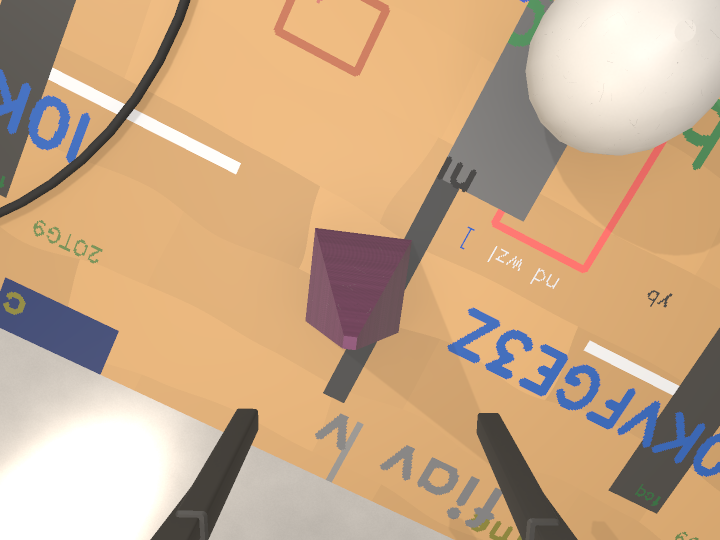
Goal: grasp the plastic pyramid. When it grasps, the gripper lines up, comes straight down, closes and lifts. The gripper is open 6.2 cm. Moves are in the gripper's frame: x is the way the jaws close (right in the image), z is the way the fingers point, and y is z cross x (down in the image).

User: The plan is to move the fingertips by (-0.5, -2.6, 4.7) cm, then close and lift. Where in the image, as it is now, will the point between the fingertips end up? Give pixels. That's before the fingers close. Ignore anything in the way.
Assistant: (356, 295)

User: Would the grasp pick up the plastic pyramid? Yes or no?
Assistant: Yes
